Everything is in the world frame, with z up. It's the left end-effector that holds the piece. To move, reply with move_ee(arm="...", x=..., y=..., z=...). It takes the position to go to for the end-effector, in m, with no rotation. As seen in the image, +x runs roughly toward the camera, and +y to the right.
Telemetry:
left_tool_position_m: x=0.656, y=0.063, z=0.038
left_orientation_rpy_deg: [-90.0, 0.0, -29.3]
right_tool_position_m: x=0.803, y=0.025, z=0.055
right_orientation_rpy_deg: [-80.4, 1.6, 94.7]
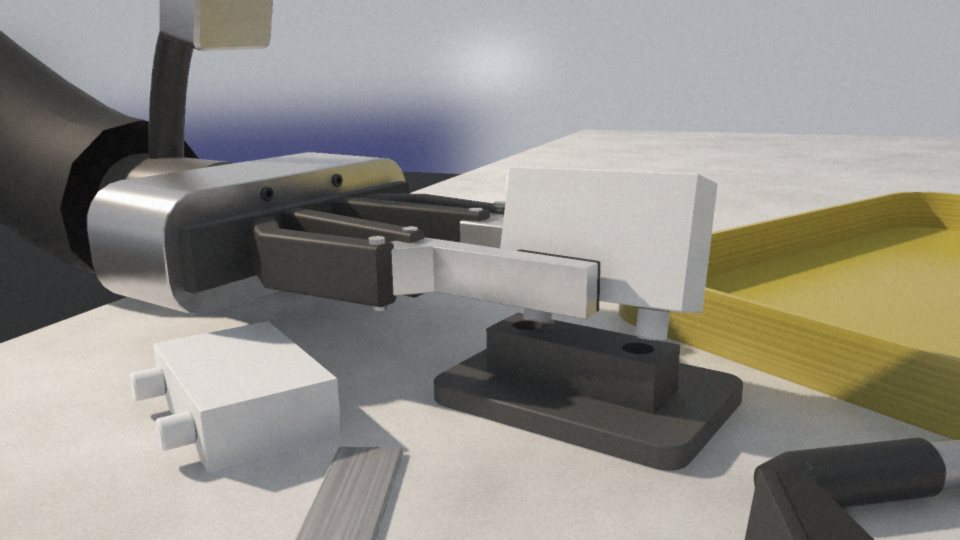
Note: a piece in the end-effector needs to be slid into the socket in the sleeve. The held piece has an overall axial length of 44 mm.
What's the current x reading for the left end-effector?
0.656 m
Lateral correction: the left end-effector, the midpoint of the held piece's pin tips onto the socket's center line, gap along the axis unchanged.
move_ee(arm="left", x=0.654, y=0.060, z=0.038)
